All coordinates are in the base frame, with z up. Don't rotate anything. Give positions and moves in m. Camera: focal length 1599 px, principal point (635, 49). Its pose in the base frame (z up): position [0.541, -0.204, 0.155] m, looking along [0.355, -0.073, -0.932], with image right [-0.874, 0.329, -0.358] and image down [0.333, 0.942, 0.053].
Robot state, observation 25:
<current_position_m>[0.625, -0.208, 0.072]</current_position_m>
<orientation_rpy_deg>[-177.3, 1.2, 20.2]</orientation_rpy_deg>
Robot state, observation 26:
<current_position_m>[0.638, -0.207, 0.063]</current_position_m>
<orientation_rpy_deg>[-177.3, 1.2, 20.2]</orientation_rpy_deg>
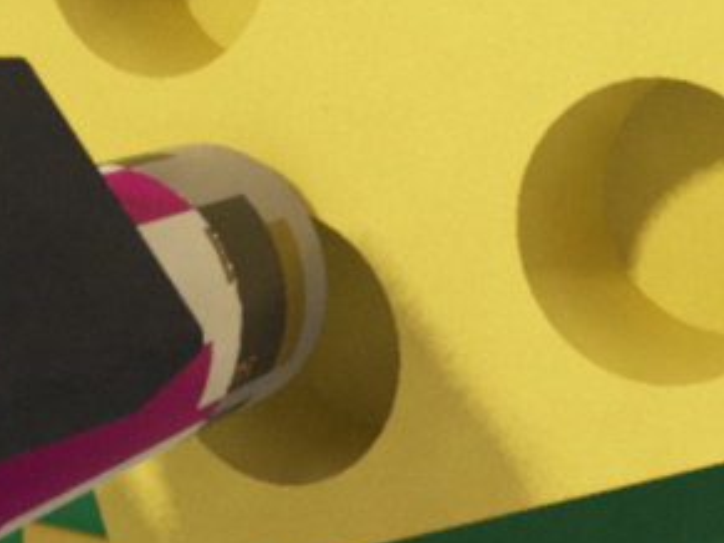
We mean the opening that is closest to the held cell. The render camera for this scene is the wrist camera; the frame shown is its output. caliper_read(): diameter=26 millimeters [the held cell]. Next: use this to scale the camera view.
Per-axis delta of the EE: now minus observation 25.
[0.013, 0.001, -0.009]

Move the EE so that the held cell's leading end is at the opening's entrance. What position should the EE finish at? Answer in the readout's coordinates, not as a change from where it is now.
[0.635, -0.198, 0.061]

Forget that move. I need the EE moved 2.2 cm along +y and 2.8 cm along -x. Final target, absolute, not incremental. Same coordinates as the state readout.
[0.610, -0.185, 0.063]
